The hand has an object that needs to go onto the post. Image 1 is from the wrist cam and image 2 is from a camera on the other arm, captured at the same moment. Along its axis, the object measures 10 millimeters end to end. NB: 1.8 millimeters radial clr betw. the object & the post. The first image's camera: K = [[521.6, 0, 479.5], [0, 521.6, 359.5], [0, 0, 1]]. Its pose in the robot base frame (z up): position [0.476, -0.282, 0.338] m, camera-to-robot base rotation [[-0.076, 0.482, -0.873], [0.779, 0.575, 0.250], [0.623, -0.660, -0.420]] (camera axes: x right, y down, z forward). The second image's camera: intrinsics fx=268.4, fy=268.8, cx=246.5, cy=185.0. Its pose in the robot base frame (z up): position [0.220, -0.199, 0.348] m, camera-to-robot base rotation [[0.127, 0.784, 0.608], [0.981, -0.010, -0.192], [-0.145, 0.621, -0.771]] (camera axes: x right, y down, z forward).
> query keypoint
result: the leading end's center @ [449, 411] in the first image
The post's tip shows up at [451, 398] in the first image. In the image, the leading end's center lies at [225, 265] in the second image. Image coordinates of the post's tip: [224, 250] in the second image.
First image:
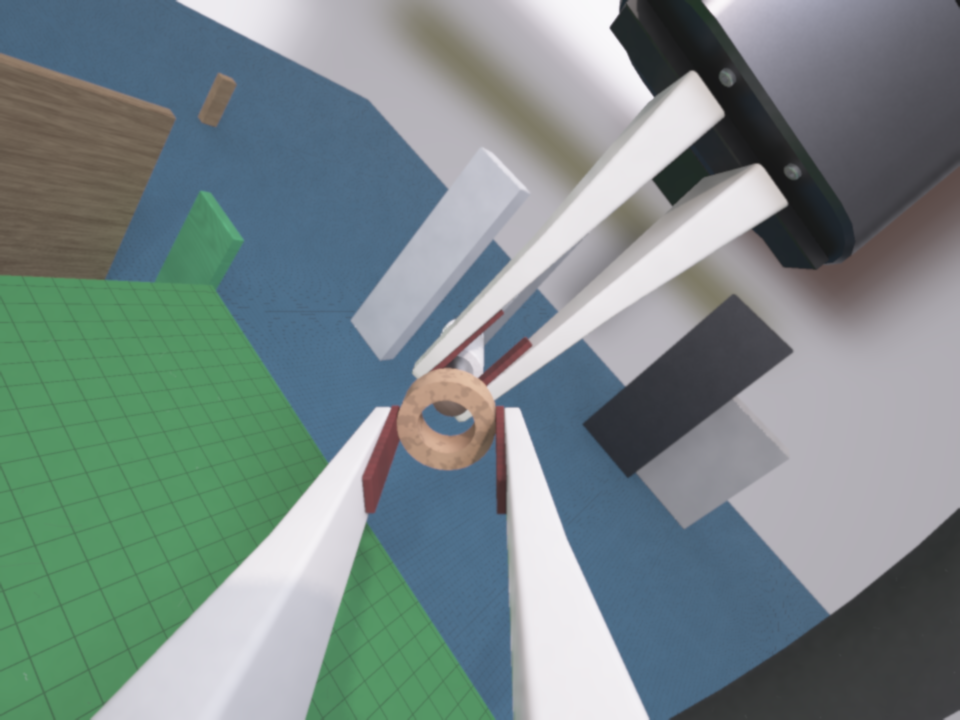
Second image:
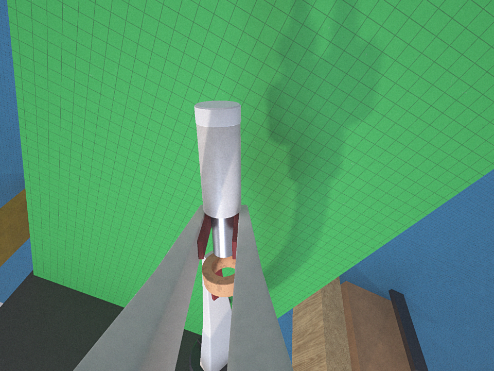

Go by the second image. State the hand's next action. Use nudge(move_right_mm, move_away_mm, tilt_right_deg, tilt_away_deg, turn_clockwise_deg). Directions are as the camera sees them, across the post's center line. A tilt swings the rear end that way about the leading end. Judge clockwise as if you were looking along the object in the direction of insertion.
nudge(-0.1, 0.0, -3, -3, 0)
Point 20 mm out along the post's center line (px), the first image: [447, 422]
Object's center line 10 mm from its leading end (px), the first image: [446, 427]
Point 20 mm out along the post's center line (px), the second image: [225, 276]
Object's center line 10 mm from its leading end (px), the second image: [226, 277]
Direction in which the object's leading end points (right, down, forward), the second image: [-0.04, -0.87, -0.50]
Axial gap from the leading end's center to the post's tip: 1.14 cm
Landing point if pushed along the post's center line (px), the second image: [224, 250]
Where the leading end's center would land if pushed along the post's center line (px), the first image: [451, 398]

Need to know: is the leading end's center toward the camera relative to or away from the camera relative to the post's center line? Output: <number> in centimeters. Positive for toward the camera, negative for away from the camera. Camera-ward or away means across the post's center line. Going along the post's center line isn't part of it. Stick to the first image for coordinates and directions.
-0.01

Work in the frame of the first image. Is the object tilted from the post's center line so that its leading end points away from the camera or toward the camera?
Toward

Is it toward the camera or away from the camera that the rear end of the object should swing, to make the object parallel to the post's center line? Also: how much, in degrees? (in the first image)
4 degrees toward
